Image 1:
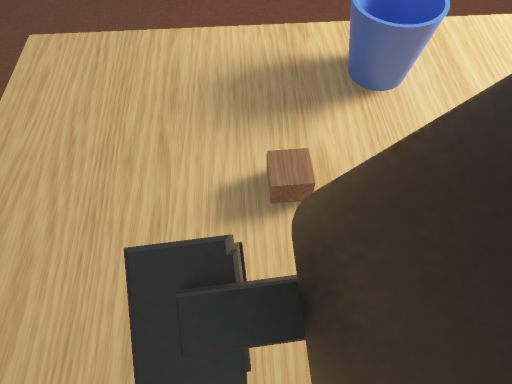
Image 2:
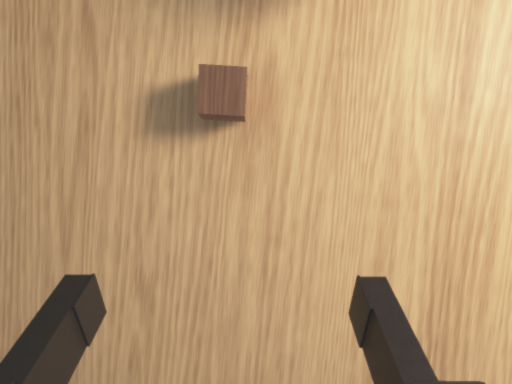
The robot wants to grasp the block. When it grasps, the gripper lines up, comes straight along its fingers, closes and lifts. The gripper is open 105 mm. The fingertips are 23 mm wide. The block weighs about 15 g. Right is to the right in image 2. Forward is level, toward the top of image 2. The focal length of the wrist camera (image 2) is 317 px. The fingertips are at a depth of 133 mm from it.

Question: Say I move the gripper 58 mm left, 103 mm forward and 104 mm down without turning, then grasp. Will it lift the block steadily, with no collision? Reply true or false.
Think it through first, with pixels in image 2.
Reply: Open fingertips: [84, 98] and [230, 100]
Their height above the table: 5 mm
Way in: a finger hits the block at [244, 116].
Answer: false

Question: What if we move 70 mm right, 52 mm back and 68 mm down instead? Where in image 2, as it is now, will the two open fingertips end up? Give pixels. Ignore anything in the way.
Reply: [263, 330] and [425, 330]

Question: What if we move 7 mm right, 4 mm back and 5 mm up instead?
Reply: [112, 307] and [372, 308]

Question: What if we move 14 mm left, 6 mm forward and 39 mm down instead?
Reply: [108, 254] and [303, 256]

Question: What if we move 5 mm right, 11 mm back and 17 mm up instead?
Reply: [93, 340] and [379, 341]
